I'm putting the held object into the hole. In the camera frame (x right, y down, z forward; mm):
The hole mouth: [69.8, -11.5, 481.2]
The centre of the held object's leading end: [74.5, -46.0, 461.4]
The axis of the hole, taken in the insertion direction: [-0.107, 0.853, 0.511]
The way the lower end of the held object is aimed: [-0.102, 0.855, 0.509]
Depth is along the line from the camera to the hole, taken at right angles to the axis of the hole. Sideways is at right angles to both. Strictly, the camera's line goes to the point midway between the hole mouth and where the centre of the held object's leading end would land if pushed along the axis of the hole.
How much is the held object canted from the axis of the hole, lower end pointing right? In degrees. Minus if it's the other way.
+0.3
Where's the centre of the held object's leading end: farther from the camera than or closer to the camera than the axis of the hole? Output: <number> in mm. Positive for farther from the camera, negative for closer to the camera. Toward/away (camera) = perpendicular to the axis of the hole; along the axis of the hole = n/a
+0.8
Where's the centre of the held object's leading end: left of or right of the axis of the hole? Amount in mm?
0.3 mm right
